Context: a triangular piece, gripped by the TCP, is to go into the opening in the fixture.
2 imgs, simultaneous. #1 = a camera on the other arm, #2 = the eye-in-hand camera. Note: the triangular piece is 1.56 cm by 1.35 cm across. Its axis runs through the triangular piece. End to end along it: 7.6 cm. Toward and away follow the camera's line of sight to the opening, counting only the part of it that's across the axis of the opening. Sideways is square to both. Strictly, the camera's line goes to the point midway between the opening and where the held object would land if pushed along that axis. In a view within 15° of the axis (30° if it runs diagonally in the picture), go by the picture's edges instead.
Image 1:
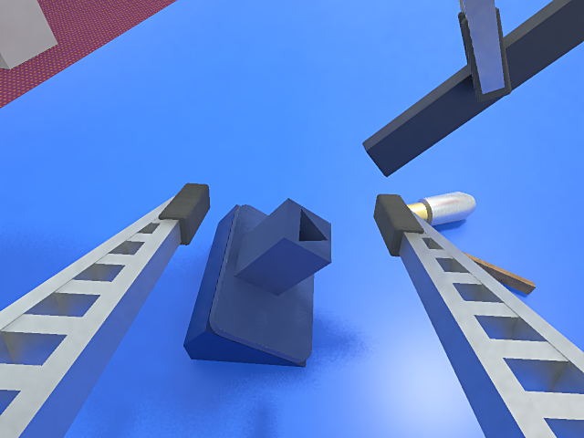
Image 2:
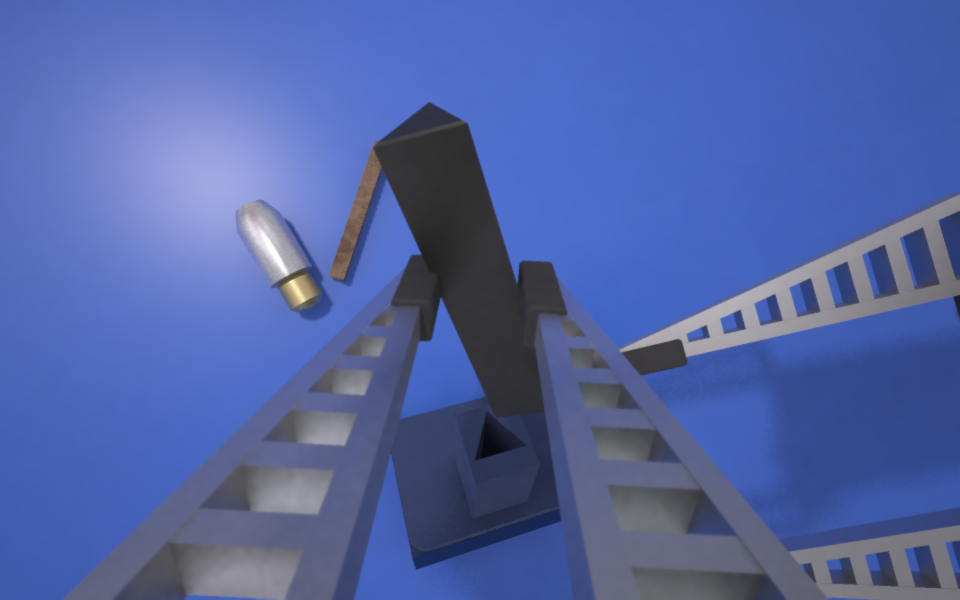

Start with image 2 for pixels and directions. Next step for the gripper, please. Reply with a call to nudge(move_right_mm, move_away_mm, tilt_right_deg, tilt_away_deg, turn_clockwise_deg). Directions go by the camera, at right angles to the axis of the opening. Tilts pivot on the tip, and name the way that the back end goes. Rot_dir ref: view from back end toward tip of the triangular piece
nudge(-6.5, 7.8, 20, -4, -20)
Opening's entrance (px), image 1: (309, 229)
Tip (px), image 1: (371, 157)
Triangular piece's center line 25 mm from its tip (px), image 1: (437, 109)
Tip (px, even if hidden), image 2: (525, 400)
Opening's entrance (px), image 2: (496, 438)
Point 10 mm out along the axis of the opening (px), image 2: (498, 425)
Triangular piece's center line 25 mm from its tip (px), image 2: (501, 336)
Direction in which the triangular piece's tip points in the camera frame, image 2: [0.28, 0.72, 0.64]
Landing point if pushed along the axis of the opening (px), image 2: (510, 464)
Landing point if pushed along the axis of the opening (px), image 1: (291, 222)
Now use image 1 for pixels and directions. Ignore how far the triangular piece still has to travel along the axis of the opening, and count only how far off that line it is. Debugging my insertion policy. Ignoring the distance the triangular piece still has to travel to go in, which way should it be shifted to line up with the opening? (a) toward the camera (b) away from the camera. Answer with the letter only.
b
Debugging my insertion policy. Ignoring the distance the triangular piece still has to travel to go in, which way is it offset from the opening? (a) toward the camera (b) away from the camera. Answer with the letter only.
a
